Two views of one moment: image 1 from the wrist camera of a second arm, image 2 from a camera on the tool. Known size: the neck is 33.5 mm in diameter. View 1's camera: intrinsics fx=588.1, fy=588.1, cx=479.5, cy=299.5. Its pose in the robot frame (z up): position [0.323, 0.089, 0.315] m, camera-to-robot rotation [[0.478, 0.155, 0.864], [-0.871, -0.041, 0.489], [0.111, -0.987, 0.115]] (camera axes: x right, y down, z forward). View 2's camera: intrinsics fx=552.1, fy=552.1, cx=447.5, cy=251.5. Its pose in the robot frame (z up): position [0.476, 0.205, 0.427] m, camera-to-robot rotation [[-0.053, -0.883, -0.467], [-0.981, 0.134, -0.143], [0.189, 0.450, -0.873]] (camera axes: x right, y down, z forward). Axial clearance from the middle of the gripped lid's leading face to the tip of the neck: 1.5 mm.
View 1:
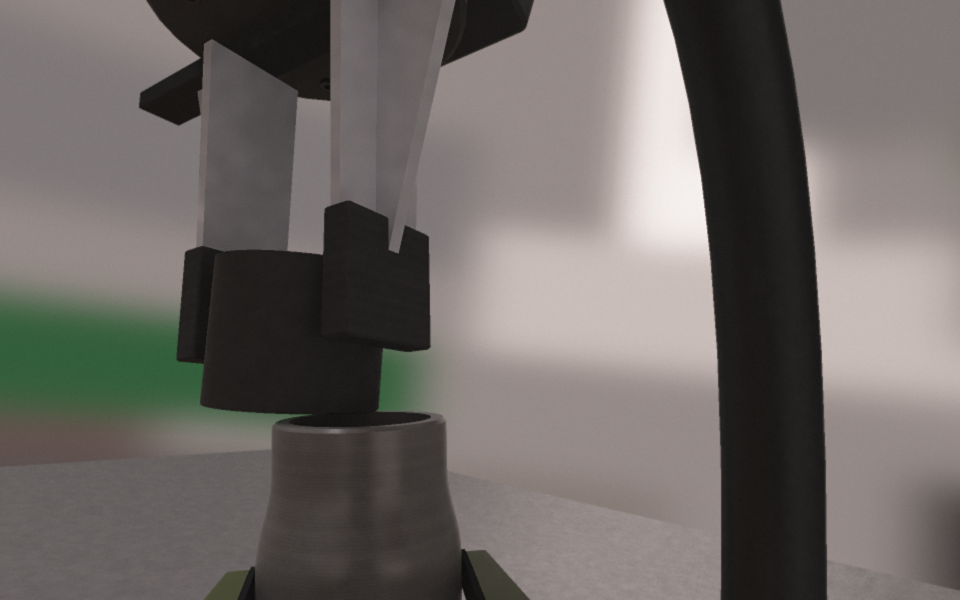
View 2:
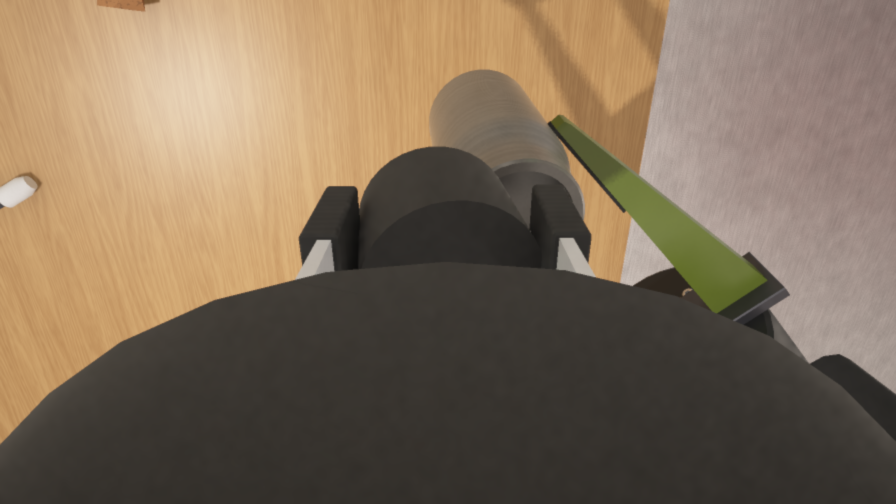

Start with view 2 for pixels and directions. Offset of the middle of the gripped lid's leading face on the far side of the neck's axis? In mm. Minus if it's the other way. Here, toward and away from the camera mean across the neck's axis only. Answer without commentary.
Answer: -8.5
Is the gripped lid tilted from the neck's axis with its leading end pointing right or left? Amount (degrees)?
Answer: left, 4°
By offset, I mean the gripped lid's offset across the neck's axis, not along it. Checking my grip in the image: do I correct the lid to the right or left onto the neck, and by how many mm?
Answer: Right, 21.0 mm
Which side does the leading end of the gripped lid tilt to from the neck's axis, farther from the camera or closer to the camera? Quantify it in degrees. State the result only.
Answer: farther, 2°
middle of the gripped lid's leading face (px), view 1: x=292, y=406
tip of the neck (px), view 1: x=361, y=418
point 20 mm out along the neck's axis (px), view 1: x=361, y=317
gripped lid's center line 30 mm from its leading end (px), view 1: x=304, y=272
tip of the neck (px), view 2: x=521, y=220
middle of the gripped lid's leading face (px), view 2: x=434, y=218
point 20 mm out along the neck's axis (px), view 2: x=539, y=263
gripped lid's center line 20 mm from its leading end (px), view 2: x=445, y=258
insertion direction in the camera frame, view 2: [-0.09, -0.53, 0.84]
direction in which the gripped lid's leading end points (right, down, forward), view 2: [-0.14, -0.48, 0.86]
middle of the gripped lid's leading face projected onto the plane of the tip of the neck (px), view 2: x=433, y=215
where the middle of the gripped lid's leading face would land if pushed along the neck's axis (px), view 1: x=292, y=413
